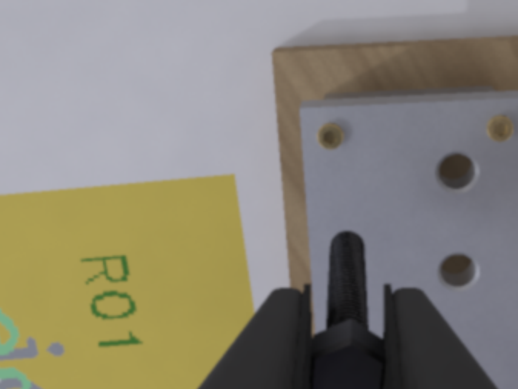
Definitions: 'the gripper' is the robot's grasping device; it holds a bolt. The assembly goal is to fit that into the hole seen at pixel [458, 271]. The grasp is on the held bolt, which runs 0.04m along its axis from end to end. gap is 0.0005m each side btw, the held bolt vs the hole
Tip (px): (347, 245)
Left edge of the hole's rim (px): (440, 274)
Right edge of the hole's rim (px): (476, 269)
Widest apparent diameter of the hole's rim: 36 px
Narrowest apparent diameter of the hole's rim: 32 px
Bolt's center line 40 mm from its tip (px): (347, 375)
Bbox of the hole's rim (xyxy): [440, 255, 476, 288]
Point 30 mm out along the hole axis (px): (478, 343)
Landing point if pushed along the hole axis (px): (349, 204)
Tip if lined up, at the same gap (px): (472, 321)
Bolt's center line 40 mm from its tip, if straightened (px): (340, 363)
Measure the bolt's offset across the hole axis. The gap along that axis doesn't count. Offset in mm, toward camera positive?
17 mm
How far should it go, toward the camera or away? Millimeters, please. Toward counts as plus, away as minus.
-17 mm
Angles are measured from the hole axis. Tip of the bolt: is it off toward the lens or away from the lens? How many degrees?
Toward the lens, 3°
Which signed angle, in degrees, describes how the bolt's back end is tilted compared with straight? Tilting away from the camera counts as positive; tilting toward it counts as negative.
+3°
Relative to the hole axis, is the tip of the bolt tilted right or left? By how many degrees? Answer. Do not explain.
Left, 1°
